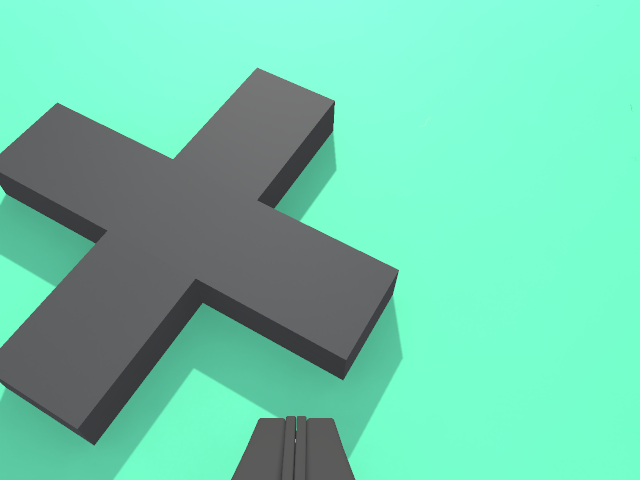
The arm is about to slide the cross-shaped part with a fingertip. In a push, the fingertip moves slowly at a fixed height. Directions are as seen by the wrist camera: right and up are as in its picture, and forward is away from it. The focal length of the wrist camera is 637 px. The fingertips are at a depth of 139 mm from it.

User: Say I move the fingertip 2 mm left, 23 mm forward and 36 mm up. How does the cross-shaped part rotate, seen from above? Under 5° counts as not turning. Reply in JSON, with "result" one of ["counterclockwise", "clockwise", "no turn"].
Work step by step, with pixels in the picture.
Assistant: The push goes from [296, 450] to [290, 278].
In the picture, it goes mostly up.
The center of mass is at [187, 229]. Projected to the push's height, it's at [186, 224].
The push's line passes right of the center of mass.
Pushing up, right of the center of mass, turns it counterclockwise.
Answer: {"result": "counterclockwise"}

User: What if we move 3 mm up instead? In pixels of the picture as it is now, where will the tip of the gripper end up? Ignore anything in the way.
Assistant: [296, 437]
